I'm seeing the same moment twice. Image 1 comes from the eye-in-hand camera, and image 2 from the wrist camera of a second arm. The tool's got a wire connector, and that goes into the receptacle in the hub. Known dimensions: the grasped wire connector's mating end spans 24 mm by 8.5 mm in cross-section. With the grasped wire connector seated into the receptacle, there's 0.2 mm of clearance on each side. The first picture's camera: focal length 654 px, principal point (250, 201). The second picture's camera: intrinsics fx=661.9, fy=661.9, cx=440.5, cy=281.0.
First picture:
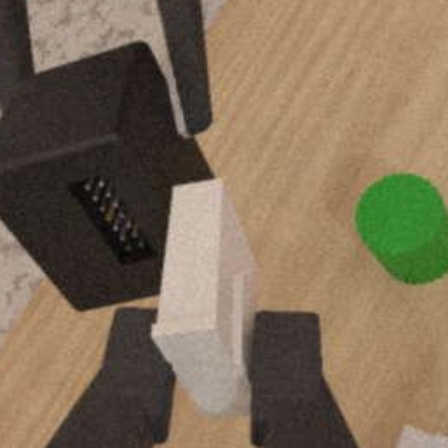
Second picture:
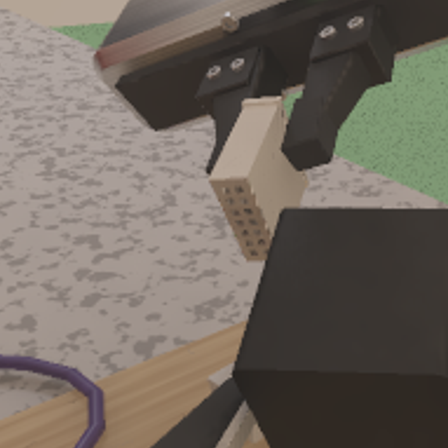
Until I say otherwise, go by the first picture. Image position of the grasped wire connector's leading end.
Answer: (218, 228)
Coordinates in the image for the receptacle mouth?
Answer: (114, 222)
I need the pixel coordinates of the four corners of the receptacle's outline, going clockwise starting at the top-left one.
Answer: (65, 184), (105, 173), (158, 257), (121, 265)
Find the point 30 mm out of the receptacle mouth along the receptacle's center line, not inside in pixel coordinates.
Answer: (82, 345)
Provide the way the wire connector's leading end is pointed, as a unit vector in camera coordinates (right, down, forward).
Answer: [0.00, -0.72, 0.70]
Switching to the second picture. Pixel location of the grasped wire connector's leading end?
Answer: (246, 222)
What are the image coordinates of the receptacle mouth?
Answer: (351, 273)
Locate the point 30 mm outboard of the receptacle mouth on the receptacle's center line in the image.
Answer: (369, 176)
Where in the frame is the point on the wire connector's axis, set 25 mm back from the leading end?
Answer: (273, 154)
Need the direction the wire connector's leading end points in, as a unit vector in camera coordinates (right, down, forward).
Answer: [-0.06, 0.72, -0.69]
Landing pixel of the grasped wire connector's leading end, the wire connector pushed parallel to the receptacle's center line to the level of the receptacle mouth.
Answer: (232, 263)
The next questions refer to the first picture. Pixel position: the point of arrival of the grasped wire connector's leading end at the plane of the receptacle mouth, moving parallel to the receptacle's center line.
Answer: (221, 185)
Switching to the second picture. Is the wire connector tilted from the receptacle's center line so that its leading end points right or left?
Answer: Left
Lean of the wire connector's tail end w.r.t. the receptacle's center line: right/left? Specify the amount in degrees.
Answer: Right, 2°
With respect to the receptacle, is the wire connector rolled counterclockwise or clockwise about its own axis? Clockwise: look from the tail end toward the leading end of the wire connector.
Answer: Clockwise
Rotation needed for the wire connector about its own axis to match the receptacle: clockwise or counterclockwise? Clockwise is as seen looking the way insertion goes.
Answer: Counterclockwise
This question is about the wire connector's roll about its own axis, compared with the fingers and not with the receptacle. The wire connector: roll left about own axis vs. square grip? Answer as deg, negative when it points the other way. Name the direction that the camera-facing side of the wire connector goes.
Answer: -14
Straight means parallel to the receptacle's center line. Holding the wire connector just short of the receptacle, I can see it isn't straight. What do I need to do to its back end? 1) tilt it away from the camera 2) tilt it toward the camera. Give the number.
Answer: 2
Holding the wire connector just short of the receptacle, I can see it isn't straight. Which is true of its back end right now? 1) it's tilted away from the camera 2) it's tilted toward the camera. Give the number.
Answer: 1
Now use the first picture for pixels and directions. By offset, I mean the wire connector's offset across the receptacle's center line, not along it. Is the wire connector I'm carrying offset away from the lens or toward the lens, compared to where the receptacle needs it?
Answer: It's offset toward the lens.
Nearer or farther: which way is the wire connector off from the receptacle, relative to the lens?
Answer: Nearer
